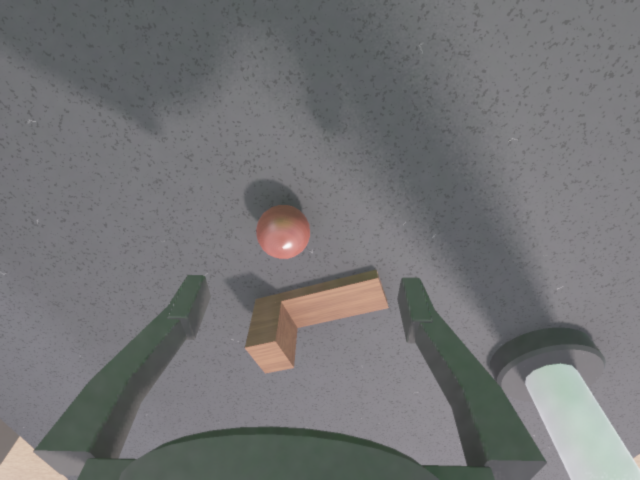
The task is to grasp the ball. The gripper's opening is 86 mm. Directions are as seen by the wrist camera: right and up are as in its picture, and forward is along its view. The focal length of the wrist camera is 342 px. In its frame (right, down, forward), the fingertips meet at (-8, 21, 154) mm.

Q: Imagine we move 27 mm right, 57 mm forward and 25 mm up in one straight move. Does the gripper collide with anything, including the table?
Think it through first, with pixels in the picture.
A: Path of the gripper's tip: (303, 287) to (351, 233)
Height above the table: 83 mm to 22 mm
After 56 mm, a finger hits the ball at (271, 246).
Answer: Yes.

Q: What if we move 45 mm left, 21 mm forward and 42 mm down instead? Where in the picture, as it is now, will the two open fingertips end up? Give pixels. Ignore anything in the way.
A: (133, 362) and (300, 365)

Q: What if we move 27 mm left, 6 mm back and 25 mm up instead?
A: (141, 231) and (338, 233)
